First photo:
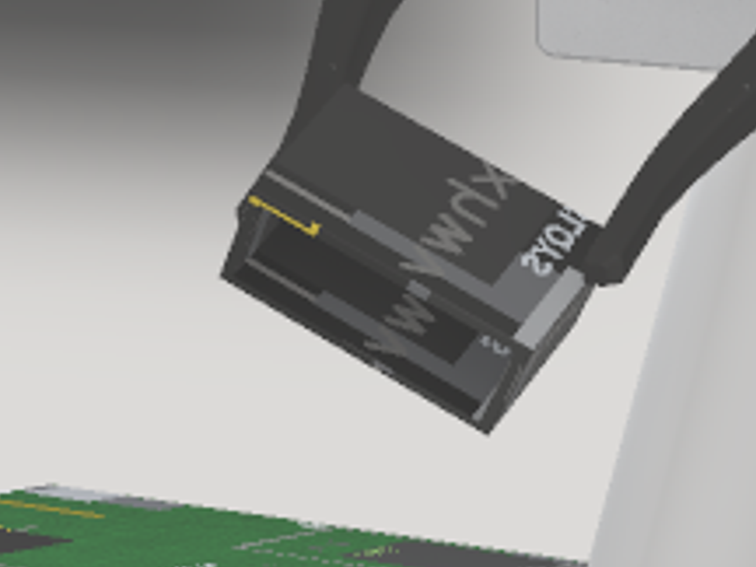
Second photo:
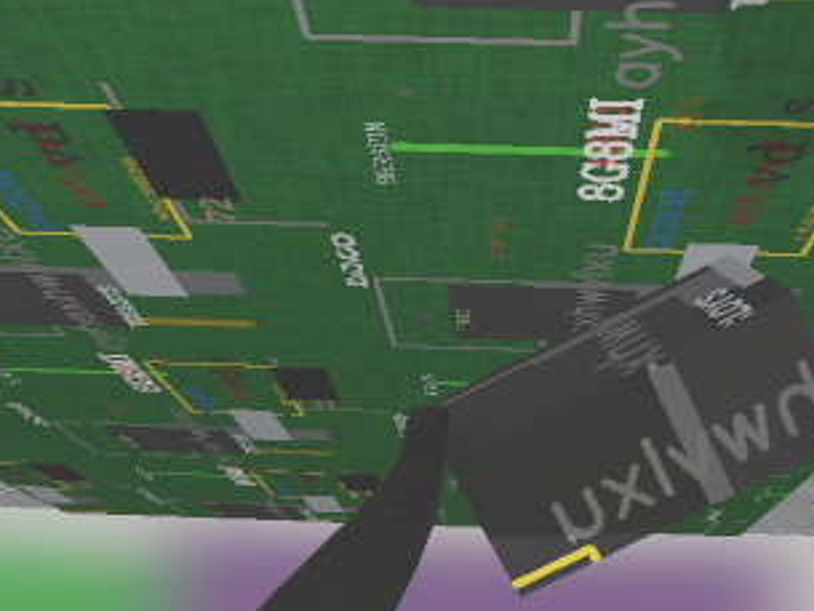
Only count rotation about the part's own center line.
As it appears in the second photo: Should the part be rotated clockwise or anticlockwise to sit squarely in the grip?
clockwise
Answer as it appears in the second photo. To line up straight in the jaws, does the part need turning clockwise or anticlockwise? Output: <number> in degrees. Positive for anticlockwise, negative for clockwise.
-26
